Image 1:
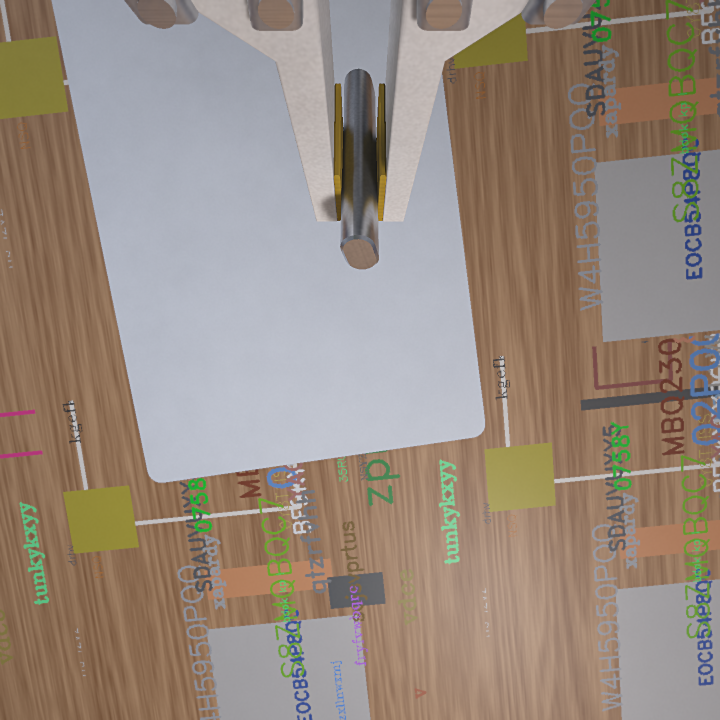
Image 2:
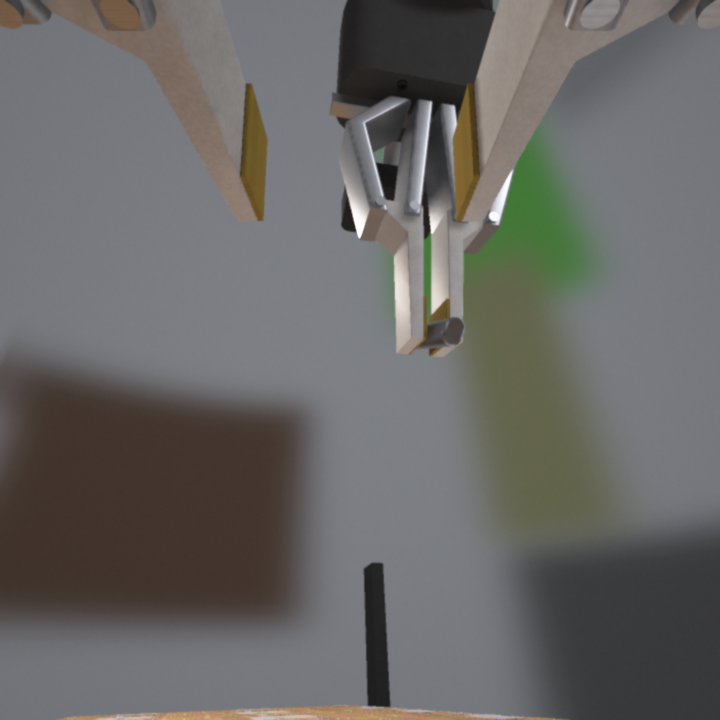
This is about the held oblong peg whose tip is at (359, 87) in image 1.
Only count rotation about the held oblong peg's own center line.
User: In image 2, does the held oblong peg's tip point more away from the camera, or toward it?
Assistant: toward

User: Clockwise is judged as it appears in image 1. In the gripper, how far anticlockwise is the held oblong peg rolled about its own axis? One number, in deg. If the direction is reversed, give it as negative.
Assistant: 15

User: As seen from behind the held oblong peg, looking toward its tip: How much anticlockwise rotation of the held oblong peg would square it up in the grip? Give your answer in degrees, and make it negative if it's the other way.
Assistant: -15

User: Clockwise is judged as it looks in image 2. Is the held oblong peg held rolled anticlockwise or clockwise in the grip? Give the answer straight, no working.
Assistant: clockwise
